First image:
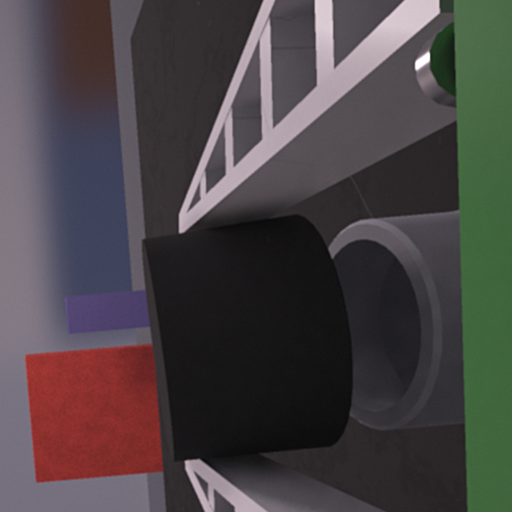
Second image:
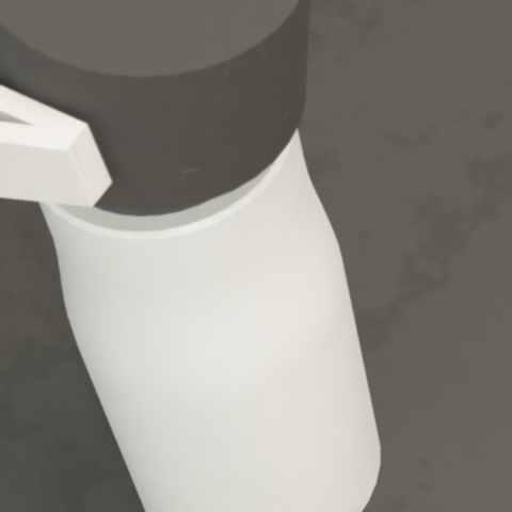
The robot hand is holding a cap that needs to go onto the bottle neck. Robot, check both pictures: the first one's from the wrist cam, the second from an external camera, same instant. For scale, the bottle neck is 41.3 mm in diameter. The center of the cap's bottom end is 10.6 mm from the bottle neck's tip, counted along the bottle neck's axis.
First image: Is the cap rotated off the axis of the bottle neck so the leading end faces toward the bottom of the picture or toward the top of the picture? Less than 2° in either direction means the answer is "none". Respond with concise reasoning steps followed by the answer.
Leading end at (305, 330)
20 mm back along its center line: (203, 343)
If it were straight, that would be at (206, 338)
The difference has a component of 4.5 px toward the bottom of the picture
At about 4.93 px/mm, that's 4.5 / 4.93 = 0.9 mm
Its tail end leans asin(0.9 / 20) = 3° that way, so its leading end points toward the top of the picture
So: up
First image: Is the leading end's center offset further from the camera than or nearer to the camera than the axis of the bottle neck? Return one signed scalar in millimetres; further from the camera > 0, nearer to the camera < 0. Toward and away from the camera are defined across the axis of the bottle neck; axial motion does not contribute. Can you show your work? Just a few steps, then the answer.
The first image: leading end at (305, 330), bottle neck at (361, 325)
The second image: leading end at (149, 84), bottle neck at (158, 129)
Let g be the gap along the axis, d the offset away from the first image's camera, and s the offset downward in the first image
s ≈ -0.1 mm
In the first image it looks 9.7 mm out along the axis: 0.86 g + 0.51 d = 9.7
In the second image it looks 6.6 mm out along the axis: 0.68 g - 0.54 d + 0.5 s = 6.6
Solving: g = 10.6 mm, d = 1.1 mm
So: 1.1
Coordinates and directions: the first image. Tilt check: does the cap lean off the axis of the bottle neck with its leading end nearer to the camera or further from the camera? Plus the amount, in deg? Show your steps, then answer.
Leading end at (305, 330)
20 mm back along its center line: (203, 343)
If it were straight, that would be at (206, 338)
The difference has a component of 5.0 px further from the camera
At about 1.48 px/mm, that's 5.0 / 1.48 = 3.4 mm
Its tail end leans asin(3.4 / 20) = 10° that way, so its leading end points nearer to the camera
So: nearer, 10°
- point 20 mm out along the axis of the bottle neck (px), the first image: (261, 334)
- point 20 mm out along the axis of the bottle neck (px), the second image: (130, 37)
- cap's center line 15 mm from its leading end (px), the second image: (145, 15)
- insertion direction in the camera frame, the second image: [0.05, 0.55, 0.83]
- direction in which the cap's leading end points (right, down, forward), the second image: [-0.12, 0.52, 0.85]
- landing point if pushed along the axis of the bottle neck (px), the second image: (163, 131)
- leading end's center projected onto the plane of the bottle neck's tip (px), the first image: (358, 325)
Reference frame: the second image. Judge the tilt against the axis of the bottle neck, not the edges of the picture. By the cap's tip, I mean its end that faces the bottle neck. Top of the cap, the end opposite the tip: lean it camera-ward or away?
Away
